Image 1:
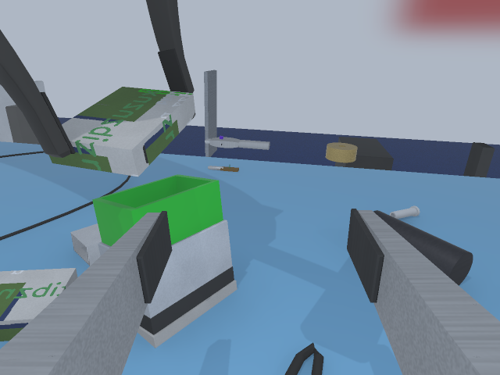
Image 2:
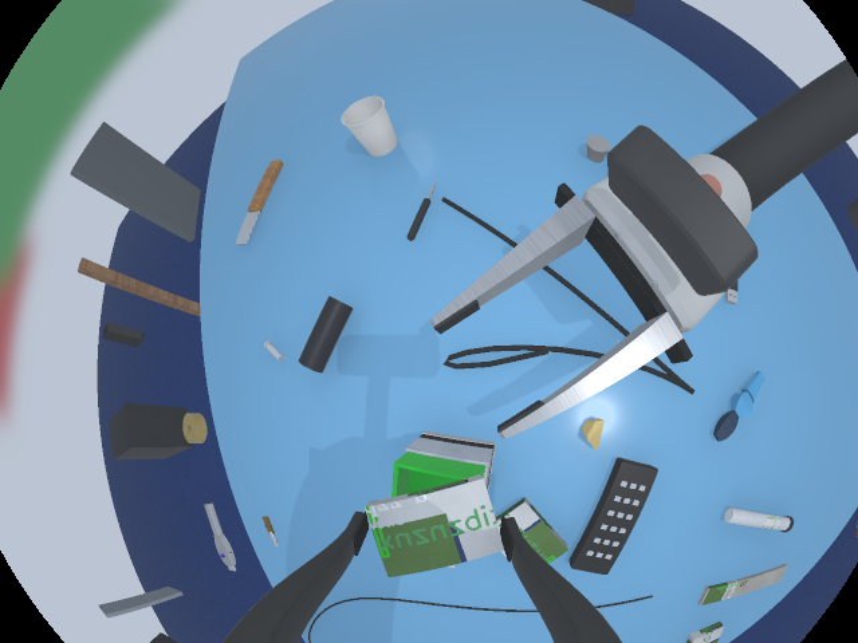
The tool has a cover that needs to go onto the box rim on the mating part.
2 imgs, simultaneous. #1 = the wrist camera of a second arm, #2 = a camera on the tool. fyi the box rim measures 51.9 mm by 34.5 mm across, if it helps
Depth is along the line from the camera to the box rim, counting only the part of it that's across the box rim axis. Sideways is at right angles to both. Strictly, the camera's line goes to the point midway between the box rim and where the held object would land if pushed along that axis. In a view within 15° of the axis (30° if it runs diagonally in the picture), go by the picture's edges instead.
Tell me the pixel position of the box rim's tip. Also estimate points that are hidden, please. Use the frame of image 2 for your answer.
[433, 497]
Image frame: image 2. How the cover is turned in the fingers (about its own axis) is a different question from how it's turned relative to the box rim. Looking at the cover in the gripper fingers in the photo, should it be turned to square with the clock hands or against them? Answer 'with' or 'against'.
with
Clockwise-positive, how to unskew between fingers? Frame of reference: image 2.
+17.8°
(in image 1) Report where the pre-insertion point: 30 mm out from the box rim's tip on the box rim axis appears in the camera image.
[148, 129]
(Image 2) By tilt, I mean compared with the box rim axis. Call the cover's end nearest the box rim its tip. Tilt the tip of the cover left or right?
Right
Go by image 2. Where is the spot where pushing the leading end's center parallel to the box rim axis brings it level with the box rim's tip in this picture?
[448, 500]
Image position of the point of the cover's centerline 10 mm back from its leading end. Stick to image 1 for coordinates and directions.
[127, 117]
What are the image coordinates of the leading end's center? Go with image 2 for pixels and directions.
[435, 524]
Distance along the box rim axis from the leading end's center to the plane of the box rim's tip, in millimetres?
27.7 mm
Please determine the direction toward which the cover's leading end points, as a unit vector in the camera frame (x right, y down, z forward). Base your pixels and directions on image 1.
[0.01, 0.80, 0.60]
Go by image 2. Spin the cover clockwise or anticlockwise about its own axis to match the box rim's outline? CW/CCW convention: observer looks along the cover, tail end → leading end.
clockwise
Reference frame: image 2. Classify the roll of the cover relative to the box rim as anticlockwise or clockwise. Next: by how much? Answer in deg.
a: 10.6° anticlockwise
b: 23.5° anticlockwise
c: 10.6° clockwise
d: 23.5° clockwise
b
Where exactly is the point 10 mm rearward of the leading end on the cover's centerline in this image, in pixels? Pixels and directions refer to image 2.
[435, 531]
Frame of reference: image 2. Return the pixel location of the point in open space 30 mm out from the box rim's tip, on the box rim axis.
[416, 522]
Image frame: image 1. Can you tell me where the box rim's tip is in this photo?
[158, 189]
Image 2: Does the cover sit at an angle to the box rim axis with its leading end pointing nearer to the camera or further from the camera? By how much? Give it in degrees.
19.7° further
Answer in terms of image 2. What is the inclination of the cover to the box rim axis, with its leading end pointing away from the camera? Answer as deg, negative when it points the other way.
+19.7
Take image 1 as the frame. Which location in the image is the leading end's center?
[132, 137]
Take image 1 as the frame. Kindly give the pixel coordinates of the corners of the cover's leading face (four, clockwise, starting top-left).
[52, 163], [127, 108], [195, 116], [138, 177]
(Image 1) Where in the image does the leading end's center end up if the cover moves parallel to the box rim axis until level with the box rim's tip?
[142, 194]
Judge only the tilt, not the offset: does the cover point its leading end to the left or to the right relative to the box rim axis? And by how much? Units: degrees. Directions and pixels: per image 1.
2.6° right
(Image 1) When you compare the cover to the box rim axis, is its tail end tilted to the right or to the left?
left
